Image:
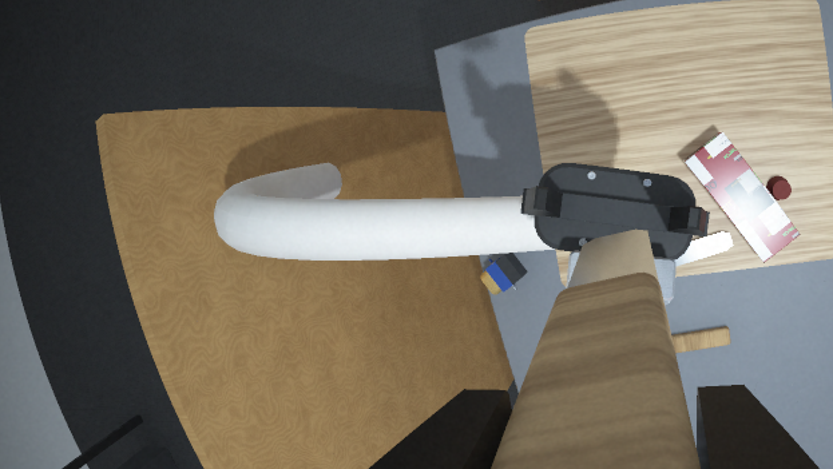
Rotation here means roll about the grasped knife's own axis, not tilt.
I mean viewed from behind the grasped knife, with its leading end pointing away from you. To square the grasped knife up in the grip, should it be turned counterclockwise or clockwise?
Clockwise

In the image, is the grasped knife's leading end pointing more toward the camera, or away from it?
Away

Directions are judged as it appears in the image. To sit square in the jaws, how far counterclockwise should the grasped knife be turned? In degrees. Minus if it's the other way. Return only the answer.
-10

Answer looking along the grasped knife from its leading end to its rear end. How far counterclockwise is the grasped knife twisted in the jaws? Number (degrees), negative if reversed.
-10
